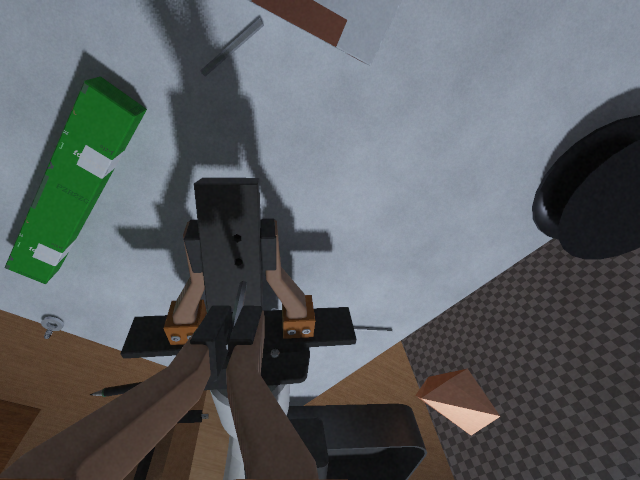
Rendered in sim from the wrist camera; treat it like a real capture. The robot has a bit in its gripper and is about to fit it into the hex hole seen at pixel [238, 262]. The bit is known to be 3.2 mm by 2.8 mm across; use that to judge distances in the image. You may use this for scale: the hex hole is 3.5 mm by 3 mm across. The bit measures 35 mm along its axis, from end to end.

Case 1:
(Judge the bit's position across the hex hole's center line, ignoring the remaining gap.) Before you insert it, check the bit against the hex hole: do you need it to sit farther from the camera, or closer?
Closer
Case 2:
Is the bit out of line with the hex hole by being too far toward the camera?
No
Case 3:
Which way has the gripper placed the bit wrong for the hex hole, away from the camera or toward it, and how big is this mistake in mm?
Away from the camera, 6.7 mm.
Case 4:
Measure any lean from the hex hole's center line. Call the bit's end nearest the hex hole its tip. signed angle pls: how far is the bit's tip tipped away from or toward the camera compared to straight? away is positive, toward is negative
-3.6°
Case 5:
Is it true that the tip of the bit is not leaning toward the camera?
No
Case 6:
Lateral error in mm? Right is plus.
3.7 mm
